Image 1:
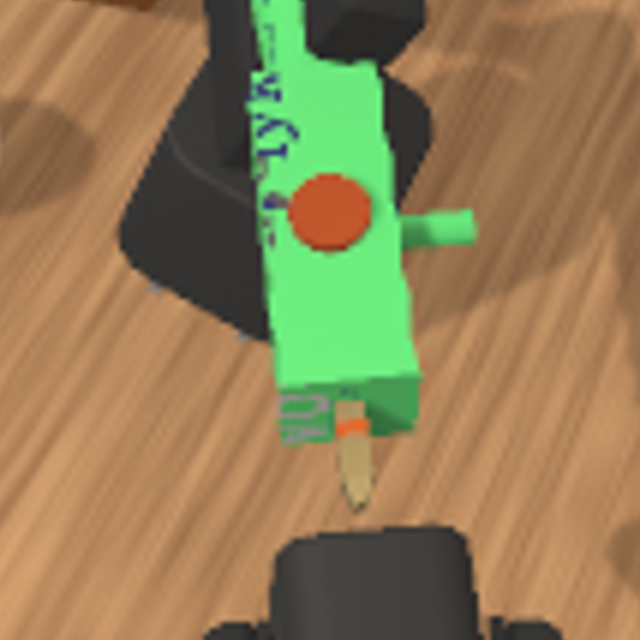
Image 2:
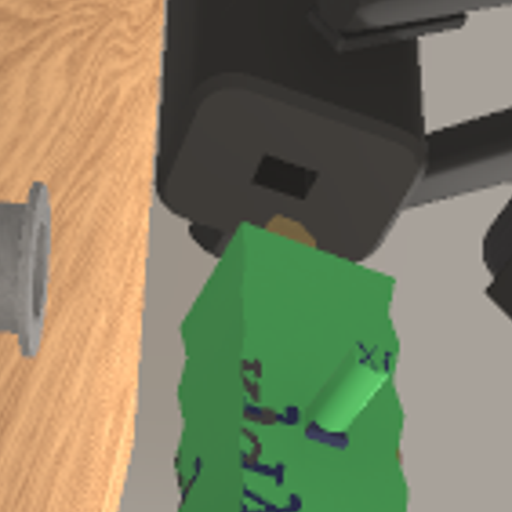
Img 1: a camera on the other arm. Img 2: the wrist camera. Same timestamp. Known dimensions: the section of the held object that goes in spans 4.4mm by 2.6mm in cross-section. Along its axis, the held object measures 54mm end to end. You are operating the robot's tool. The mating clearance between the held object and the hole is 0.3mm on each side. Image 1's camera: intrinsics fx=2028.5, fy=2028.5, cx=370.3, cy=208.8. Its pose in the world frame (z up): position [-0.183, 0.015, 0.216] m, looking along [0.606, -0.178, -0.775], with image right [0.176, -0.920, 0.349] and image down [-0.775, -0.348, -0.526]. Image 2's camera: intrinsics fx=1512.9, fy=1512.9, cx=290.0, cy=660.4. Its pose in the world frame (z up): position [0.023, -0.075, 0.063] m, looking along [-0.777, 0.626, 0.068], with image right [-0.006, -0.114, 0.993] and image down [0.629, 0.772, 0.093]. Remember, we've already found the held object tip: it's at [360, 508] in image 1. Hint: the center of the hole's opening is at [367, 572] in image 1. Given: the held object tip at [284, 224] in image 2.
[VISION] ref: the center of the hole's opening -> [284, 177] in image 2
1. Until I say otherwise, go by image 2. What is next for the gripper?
Turn the held object 4 deg counterclockwise, as seen from its tail end. Then slide it straight in.
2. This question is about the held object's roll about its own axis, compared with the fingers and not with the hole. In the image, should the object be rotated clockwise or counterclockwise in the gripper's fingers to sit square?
counterclockwise
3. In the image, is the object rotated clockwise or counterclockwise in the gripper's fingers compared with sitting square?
clockwise
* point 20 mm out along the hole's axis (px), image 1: [342, 357]
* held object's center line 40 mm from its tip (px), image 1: [313, 110]
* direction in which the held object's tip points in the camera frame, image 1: [0.11, 0.87, -0.48]
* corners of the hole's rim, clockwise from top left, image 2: [264, 154], [319, 172], [304, 200], [250, 182]
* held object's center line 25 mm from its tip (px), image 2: [287, 458]
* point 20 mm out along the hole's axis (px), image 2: [284, 350]
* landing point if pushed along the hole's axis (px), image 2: [285, 177]
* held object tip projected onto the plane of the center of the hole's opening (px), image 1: [367, 572]
